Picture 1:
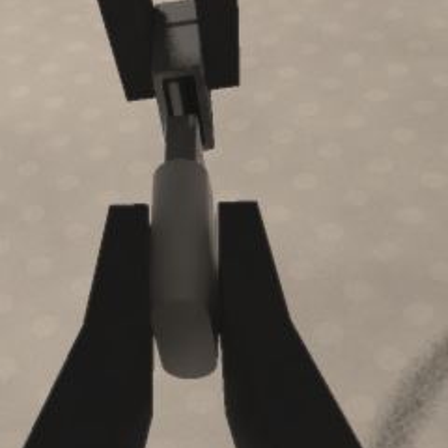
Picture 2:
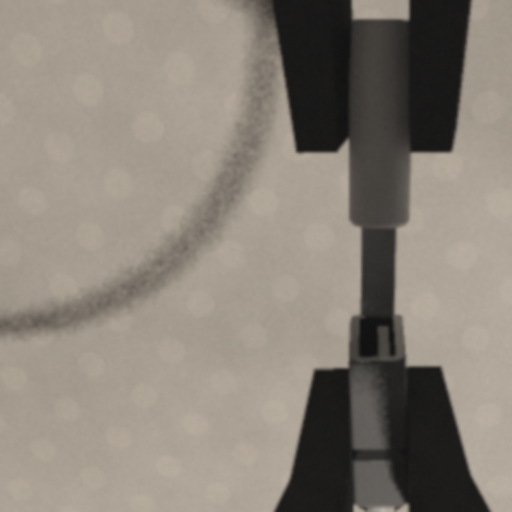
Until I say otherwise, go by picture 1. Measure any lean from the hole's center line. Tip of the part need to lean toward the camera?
No
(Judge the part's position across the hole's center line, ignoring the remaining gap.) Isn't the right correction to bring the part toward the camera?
Yes
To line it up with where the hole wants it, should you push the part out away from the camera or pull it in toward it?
Pull in
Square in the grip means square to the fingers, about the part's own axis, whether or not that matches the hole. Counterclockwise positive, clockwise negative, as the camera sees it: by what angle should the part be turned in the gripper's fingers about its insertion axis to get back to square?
-7°
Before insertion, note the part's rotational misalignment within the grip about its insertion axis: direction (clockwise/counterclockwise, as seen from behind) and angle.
Counterclockwise, 7°
